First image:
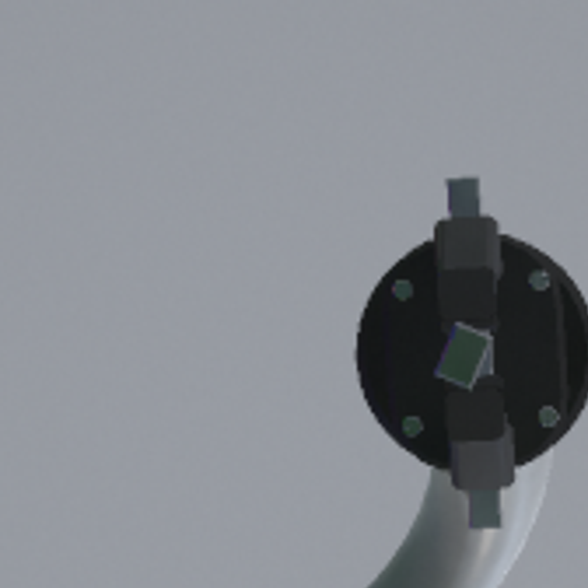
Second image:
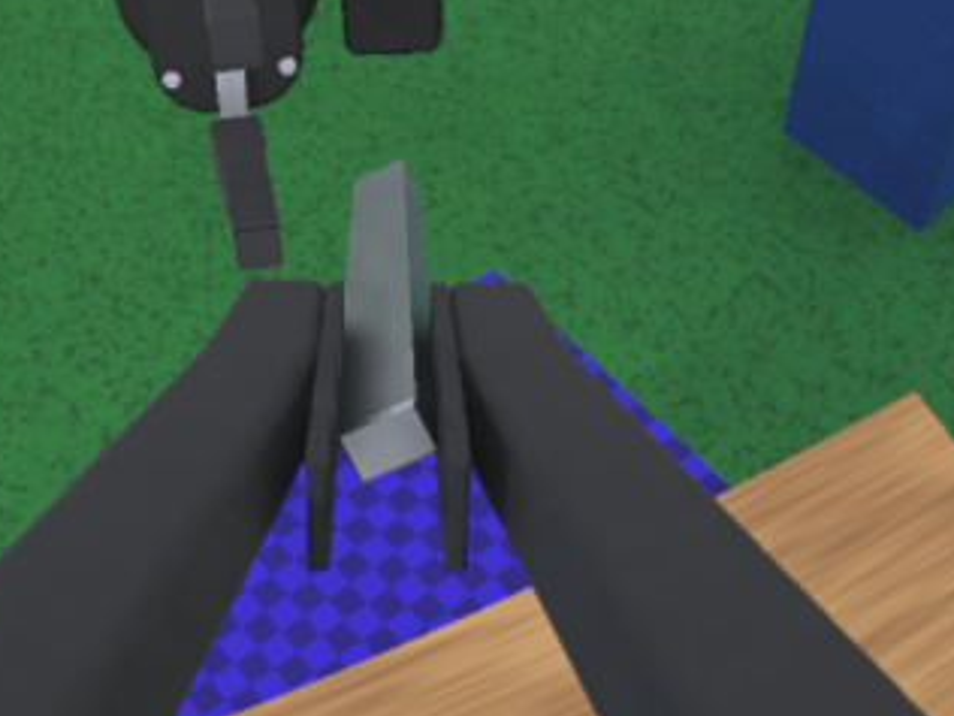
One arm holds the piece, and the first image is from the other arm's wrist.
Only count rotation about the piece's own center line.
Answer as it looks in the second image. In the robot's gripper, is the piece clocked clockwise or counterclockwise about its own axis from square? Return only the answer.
counterclockwise

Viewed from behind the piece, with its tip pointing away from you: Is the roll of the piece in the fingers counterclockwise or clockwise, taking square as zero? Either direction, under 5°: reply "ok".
counterclockwise

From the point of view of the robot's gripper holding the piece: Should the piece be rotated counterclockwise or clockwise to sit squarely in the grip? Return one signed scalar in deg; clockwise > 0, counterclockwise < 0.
27

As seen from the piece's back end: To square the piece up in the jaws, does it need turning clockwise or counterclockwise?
clockwise
